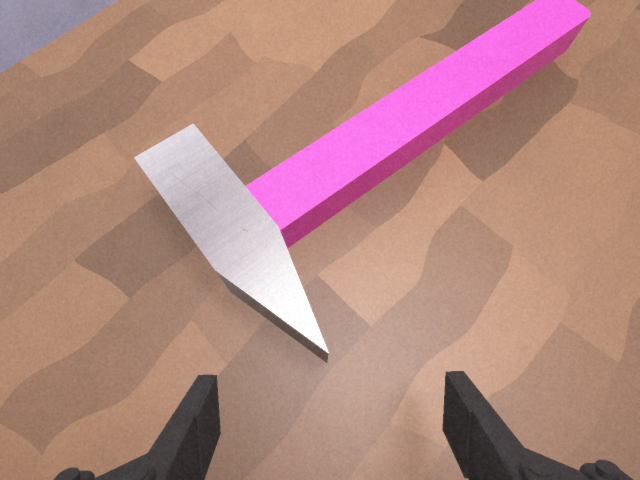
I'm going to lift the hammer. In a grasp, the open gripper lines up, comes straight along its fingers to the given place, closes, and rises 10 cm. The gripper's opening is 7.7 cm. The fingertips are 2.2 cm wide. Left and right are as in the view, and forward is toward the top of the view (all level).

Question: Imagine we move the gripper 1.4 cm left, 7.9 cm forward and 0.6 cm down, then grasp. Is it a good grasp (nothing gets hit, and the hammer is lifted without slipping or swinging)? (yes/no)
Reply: no
